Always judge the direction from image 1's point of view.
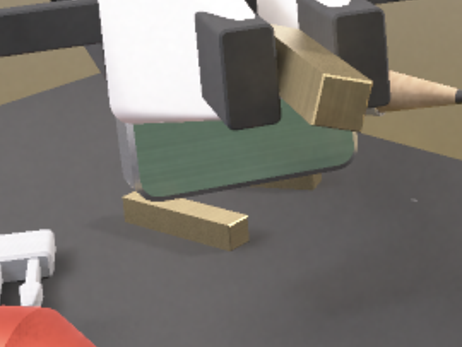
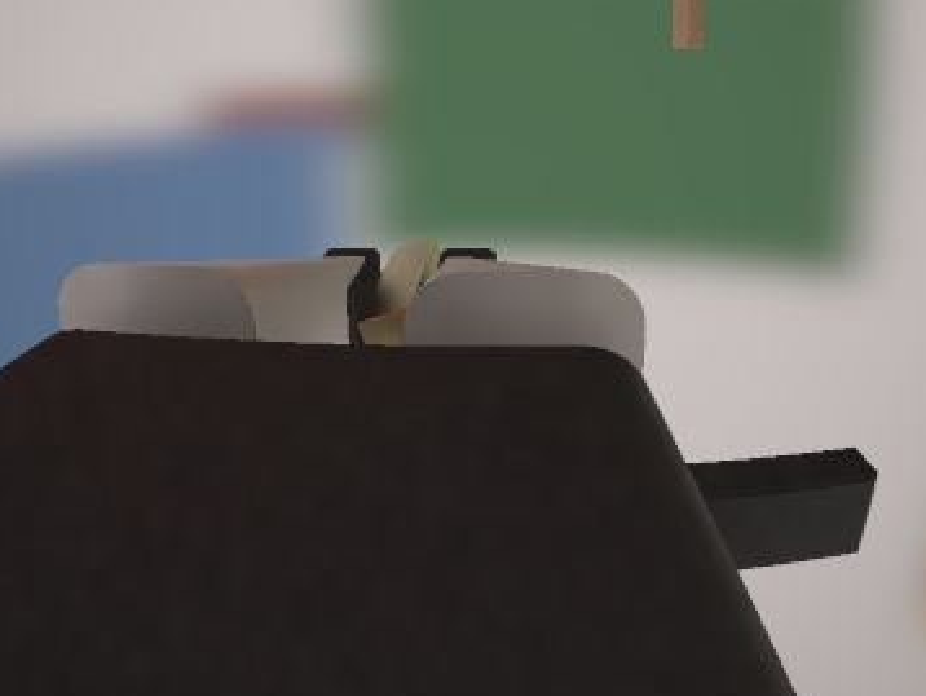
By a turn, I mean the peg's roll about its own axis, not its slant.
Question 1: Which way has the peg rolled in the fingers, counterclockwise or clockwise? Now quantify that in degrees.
18 degrees clockwise
